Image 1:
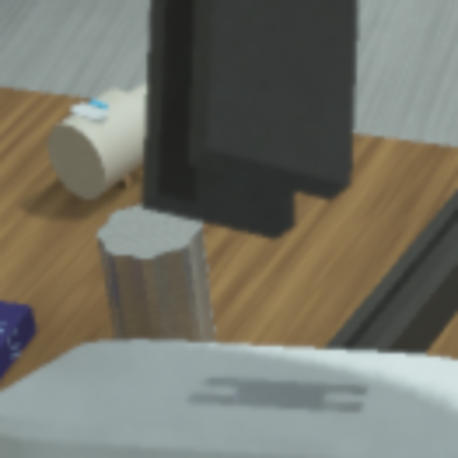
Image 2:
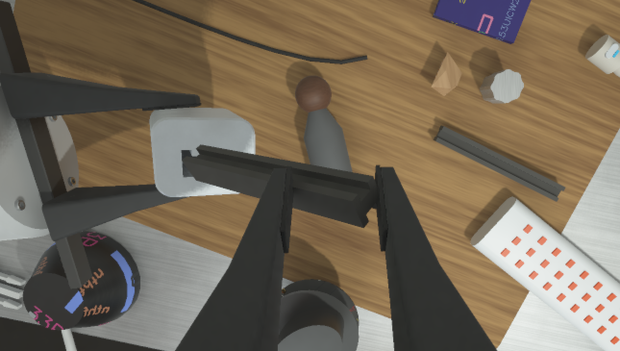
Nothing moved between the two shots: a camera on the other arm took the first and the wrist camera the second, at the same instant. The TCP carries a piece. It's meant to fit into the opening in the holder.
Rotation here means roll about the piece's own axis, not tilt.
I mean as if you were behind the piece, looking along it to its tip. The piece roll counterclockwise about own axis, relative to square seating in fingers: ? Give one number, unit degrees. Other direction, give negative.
29

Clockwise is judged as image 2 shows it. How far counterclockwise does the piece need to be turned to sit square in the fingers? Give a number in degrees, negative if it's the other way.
-29
